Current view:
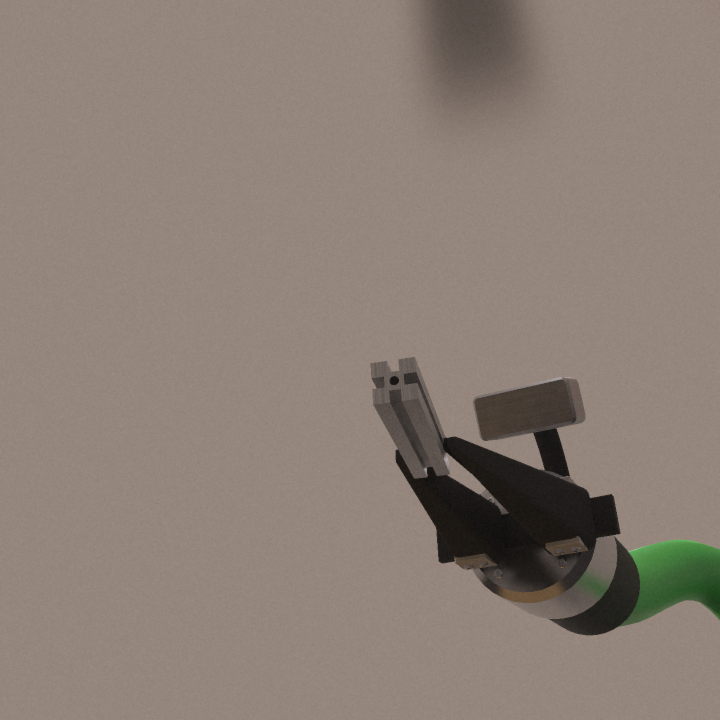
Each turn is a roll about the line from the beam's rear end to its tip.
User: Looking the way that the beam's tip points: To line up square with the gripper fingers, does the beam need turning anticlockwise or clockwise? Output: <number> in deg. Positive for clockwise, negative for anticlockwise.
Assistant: 0
